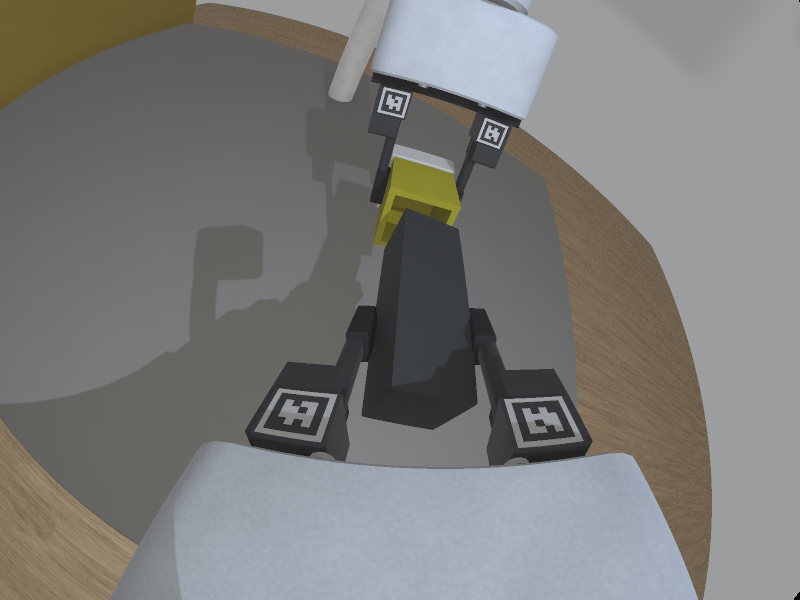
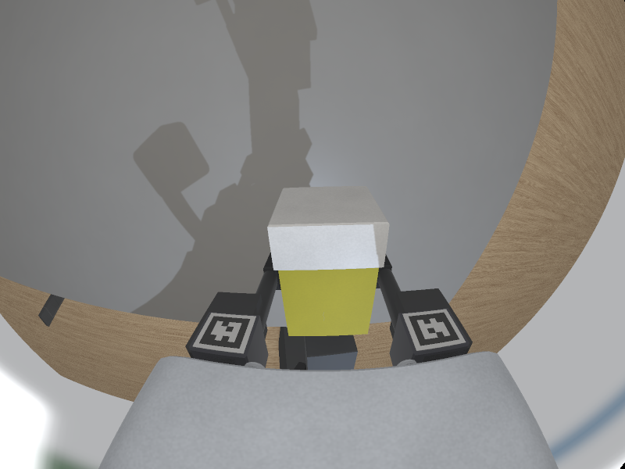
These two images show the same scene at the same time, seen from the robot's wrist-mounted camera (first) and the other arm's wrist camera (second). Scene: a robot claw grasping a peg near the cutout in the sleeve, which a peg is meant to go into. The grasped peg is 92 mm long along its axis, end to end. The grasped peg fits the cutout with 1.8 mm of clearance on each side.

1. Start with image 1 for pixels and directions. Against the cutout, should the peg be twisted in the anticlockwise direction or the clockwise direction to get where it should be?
anticlockwise
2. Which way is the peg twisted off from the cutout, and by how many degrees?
Clockwise, 6.8°
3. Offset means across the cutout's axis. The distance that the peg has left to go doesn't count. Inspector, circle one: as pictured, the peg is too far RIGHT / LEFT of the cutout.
Right
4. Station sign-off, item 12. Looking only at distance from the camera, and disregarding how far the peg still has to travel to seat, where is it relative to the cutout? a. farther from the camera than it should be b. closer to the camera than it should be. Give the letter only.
b
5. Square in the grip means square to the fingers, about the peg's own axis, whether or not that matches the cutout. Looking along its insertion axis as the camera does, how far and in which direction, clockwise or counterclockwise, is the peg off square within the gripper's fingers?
It's 24.7° clockwise off square in the fingers.
